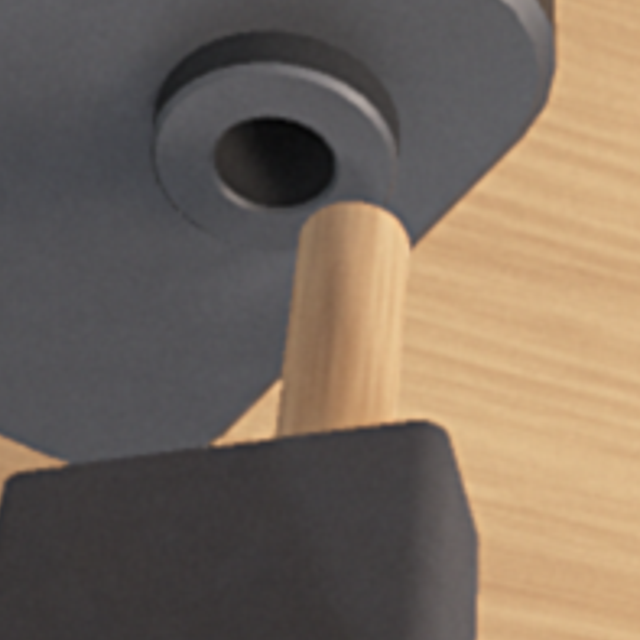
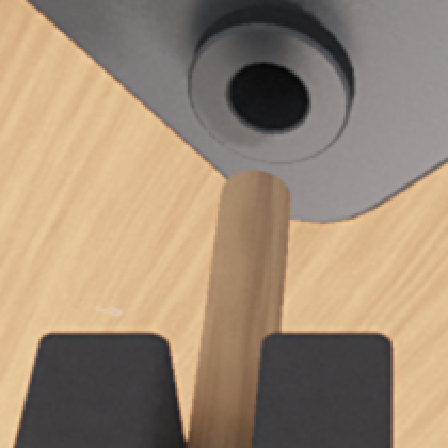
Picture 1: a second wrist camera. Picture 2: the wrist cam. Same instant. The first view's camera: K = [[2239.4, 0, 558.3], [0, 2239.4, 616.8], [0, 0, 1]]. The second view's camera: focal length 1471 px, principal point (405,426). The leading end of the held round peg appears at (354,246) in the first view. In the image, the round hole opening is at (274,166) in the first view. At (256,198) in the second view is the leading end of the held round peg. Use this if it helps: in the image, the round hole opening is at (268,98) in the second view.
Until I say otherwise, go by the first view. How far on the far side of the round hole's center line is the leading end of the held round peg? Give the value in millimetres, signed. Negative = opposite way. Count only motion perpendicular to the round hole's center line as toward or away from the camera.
-1
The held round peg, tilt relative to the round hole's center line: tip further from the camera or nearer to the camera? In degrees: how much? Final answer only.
Further, 6°
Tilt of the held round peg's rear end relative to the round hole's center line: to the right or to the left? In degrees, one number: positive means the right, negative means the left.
-2
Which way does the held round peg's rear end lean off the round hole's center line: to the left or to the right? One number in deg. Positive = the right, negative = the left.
-2
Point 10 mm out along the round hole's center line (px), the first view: (264,281)
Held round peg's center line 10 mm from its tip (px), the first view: (343,357)
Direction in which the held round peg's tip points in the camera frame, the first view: [0.00, -0.74, 0.68]
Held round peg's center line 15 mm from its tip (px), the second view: (243,311)
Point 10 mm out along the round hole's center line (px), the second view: (249,165)
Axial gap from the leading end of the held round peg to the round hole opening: 8 mm
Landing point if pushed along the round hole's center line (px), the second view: (270,146)
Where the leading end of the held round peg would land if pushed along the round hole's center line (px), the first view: (359,156)
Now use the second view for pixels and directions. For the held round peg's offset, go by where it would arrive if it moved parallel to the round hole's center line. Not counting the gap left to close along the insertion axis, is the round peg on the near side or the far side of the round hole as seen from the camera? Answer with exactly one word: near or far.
far
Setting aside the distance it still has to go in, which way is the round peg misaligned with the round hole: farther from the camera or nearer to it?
Farther
